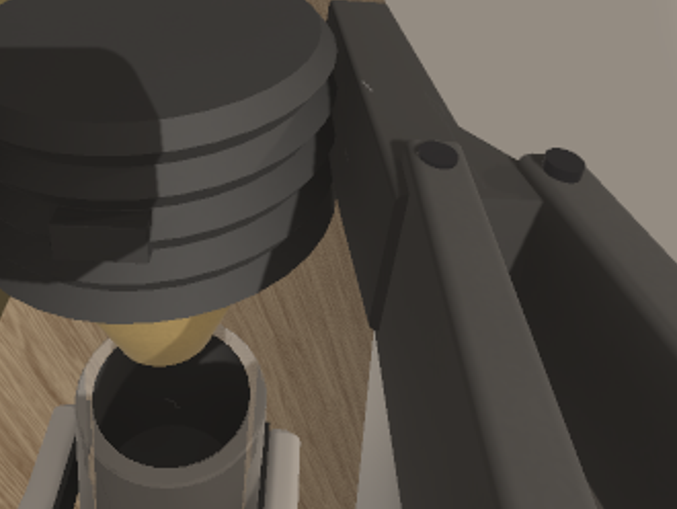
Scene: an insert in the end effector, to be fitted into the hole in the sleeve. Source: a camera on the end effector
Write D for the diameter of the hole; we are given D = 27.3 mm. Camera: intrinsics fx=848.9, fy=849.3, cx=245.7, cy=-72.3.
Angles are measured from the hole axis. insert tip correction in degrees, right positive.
-4
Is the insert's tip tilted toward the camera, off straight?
Yes.
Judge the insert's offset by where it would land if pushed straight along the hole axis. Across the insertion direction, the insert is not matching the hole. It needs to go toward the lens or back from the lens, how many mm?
Toward the lens, 2.4 mm.
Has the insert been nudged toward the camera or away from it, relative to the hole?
Away from it
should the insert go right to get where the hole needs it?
yes
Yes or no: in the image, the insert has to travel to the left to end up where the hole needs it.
No
